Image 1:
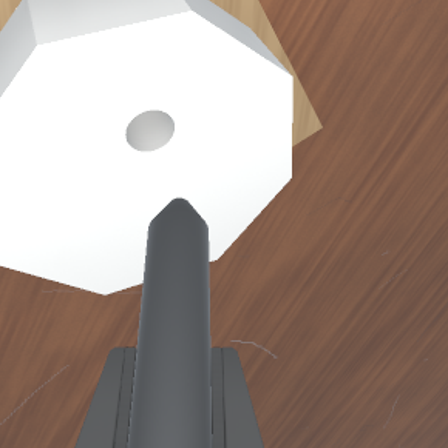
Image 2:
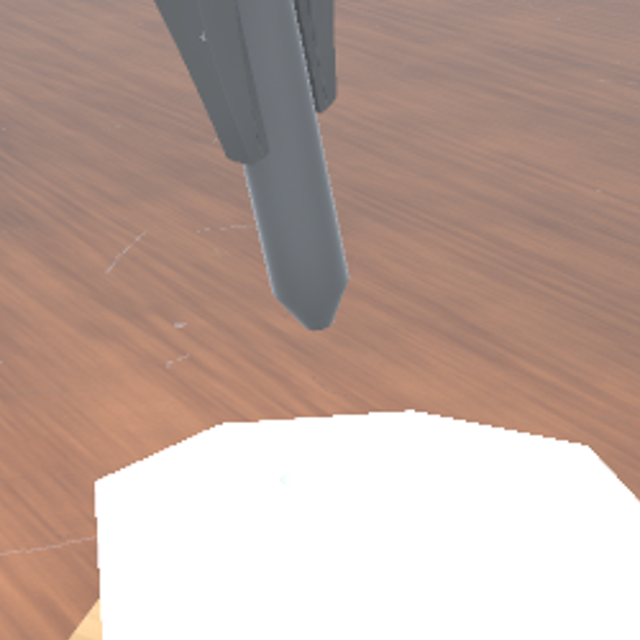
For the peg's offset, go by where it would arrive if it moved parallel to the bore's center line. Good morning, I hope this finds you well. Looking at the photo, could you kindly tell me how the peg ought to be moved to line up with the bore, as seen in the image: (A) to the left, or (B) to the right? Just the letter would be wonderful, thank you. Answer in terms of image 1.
B

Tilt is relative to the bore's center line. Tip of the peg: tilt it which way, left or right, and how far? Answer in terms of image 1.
18° to the left
